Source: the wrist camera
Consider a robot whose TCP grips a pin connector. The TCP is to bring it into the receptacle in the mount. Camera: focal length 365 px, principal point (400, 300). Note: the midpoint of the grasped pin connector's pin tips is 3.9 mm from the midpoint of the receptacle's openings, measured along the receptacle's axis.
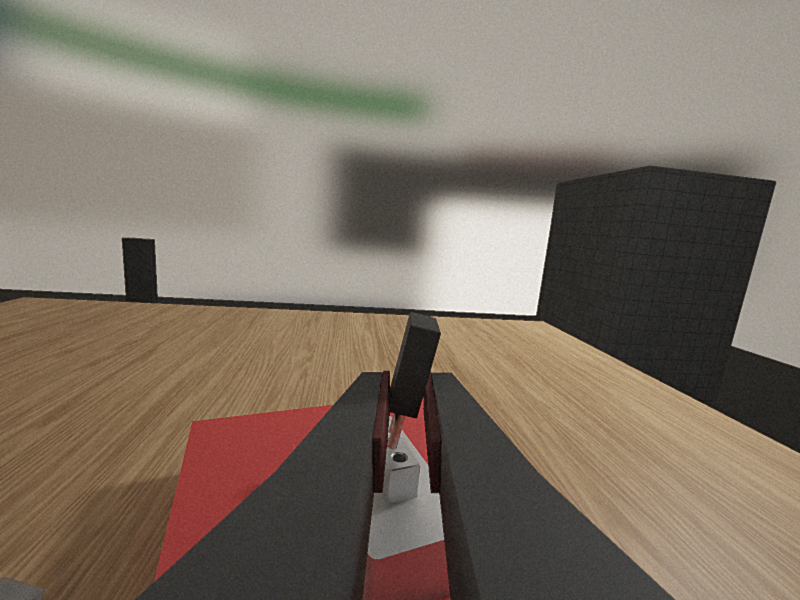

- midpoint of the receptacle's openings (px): (394, 449)
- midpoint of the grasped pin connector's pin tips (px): (392, 439)
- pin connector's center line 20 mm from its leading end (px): (407, 383)
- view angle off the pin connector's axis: 58°
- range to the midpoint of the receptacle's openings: 12.9 cm
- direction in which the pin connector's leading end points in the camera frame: [-0.24, 0.95, 0.19]
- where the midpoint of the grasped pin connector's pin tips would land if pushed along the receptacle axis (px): (391, 449)
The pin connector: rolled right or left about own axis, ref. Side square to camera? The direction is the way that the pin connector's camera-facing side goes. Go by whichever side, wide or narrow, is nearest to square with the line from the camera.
right
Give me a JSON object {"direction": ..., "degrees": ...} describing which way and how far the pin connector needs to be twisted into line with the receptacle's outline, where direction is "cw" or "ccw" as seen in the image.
{"direction": "ccw", "degrees": 24}
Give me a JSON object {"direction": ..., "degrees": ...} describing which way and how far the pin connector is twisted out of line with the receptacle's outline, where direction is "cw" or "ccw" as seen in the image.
{"direction": "cw", "degrees": 24}
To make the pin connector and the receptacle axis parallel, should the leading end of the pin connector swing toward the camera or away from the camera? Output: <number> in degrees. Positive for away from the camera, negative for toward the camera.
0
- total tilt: 9°
